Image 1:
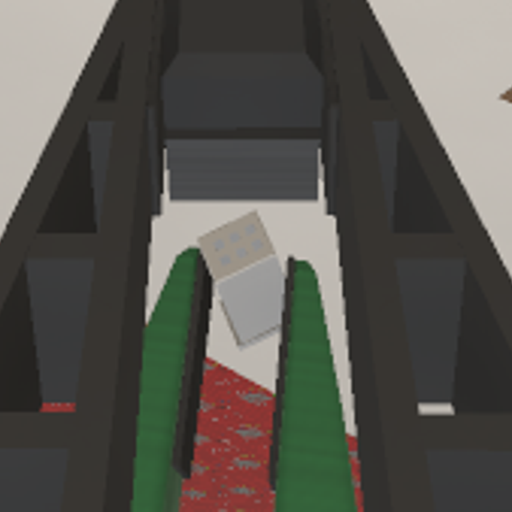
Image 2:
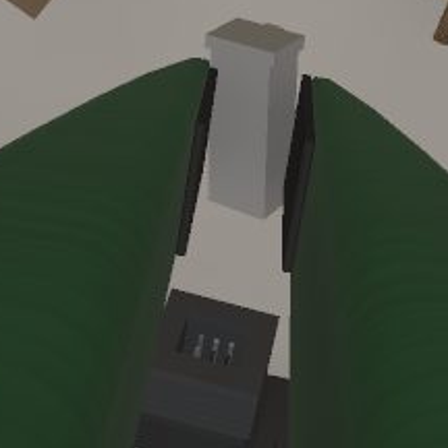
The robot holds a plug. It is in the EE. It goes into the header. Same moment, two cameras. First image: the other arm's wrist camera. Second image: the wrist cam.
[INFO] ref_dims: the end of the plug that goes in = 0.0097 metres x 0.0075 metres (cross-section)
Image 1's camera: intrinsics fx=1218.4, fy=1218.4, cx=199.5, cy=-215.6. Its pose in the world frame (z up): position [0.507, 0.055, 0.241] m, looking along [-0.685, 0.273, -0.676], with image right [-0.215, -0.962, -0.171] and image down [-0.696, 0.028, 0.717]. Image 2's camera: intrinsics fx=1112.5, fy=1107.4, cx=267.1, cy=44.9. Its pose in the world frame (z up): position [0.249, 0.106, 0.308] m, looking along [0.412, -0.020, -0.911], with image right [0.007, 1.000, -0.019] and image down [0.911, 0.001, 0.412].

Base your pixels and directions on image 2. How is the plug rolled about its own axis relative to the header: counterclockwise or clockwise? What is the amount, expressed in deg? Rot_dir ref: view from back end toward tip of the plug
clockwise, 22°

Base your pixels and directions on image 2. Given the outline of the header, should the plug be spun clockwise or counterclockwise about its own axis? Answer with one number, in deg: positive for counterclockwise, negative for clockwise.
22
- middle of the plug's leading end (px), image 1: (235, 246)
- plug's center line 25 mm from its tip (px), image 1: (260, 308)
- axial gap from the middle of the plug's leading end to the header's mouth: 27 mm
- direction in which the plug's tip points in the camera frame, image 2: [-0.03, 0.92, 0.38]

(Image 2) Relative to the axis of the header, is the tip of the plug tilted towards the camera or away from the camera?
towards

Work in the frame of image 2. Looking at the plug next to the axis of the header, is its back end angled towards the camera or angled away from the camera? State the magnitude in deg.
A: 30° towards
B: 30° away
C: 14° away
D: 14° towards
C
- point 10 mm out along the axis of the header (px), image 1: (243, 197)
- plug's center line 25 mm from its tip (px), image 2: (254, 44)

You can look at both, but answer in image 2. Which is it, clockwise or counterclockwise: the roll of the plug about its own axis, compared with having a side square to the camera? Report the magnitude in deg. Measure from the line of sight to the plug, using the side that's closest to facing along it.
clockwise, 32°

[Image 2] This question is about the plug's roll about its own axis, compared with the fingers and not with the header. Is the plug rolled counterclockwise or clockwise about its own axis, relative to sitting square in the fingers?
clockwise

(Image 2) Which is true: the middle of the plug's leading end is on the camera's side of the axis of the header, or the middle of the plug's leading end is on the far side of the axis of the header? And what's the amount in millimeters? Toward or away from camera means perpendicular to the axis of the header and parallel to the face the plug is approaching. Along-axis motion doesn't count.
far side, 5 mm

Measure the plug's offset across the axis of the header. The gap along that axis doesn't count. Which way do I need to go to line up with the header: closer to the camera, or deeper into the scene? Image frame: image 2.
Closer to the camera.
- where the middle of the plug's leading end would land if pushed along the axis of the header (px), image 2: (227, 319)
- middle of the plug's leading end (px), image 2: (249, 200)
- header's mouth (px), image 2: (213, 340)
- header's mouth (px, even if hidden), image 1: (242, 148)
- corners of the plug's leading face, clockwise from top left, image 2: (207, 201), (236, 180), (291, 199), (263, 221)

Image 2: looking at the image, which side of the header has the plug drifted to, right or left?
right

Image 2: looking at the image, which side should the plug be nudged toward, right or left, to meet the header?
left

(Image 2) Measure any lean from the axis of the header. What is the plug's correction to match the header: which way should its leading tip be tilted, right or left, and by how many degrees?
Left, 7 degrees

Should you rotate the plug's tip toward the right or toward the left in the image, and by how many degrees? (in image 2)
Toward the left, 7°
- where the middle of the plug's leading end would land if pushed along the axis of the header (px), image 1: (233, 119)
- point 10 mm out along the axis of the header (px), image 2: (220, 298)

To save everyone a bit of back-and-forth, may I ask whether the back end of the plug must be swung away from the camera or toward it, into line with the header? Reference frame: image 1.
Toward

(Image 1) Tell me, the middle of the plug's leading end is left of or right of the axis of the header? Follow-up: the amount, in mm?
left, 1 mm

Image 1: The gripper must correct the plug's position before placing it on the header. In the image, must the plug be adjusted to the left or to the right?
To the right
